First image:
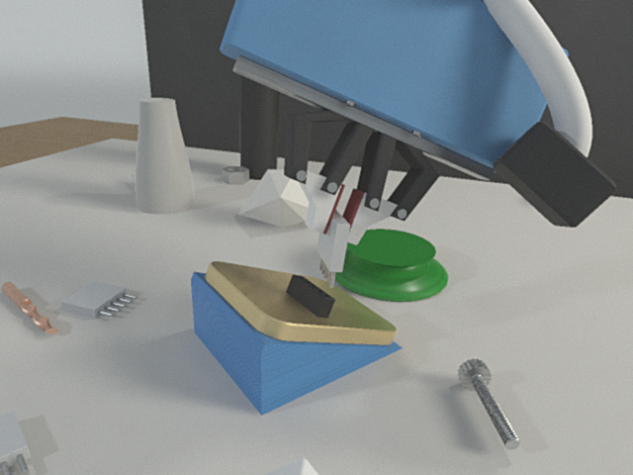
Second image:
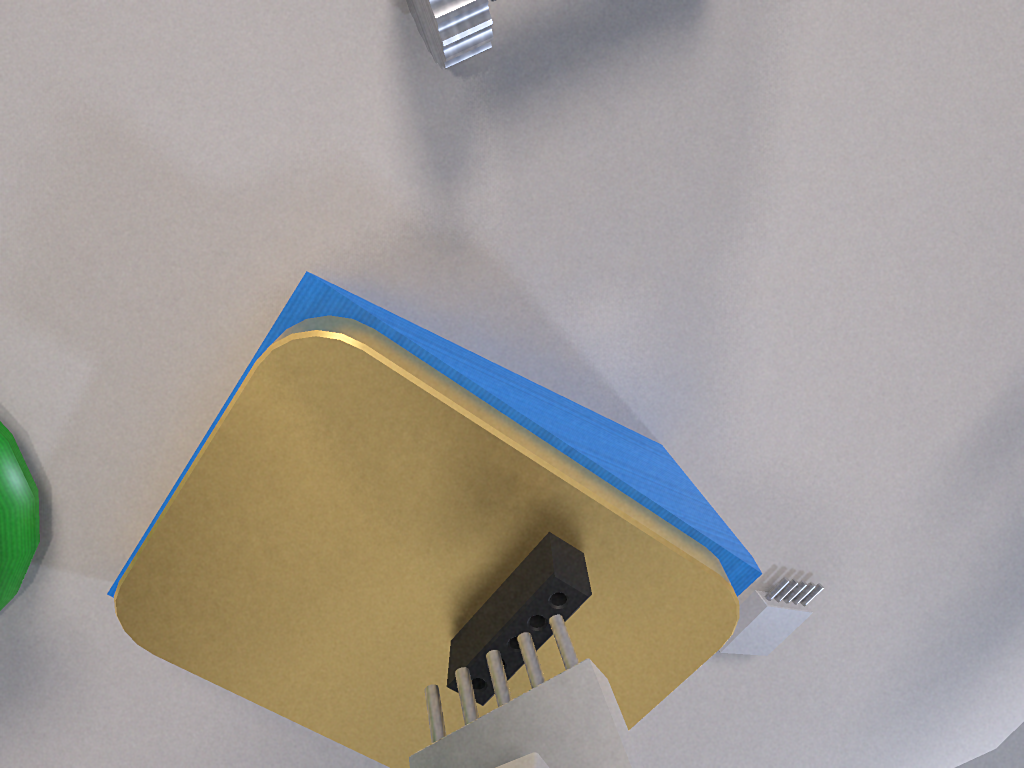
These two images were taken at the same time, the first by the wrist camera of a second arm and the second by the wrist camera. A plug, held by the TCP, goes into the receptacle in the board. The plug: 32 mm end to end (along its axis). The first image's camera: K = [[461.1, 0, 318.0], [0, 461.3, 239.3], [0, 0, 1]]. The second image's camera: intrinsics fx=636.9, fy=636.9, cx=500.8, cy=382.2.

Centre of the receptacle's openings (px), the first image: (313,286)
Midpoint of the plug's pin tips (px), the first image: (326,277)
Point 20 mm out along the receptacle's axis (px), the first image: (328,248)
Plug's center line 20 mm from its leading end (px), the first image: (332,239)
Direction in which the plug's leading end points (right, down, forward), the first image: [-0.14, 0.94, 0.32]
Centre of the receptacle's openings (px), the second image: (516,644)
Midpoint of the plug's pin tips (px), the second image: (493,654)
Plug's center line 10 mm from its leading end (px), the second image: (510,723)
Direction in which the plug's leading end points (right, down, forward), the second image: [-0.23, -0.52, 0.82]
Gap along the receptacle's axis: 0.55 cm
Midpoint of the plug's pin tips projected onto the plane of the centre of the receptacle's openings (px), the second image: (493,625)
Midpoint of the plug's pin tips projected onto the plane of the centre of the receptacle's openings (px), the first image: (321,288)
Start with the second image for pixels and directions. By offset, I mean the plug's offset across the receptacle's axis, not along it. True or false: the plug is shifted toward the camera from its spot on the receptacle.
True
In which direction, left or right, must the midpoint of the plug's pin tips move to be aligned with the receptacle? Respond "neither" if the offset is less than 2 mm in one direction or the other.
Right
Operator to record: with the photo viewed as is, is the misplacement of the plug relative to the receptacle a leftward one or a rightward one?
Leftward
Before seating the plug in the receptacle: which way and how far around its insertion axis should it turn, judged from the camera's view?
counterclockwise 24°
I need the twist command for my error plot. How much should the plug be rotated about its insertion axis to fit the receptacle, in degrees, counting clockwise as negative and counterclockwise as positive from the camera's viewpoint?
24°
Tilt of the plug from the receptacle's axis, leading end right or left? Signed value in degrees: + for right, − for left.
-13
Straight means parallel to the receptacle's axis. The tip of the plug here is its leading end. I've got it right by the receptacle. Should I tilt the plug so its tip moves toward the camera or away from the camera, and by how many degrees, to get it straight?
Tip away from the camera, 10°
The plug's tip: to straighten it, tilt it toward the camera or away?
Away, by 10°.
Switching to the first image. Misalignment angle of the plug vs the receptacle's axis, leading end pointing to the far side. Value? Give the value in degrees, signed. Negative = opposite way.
+11
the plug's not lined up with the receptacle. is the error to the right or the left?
to the right
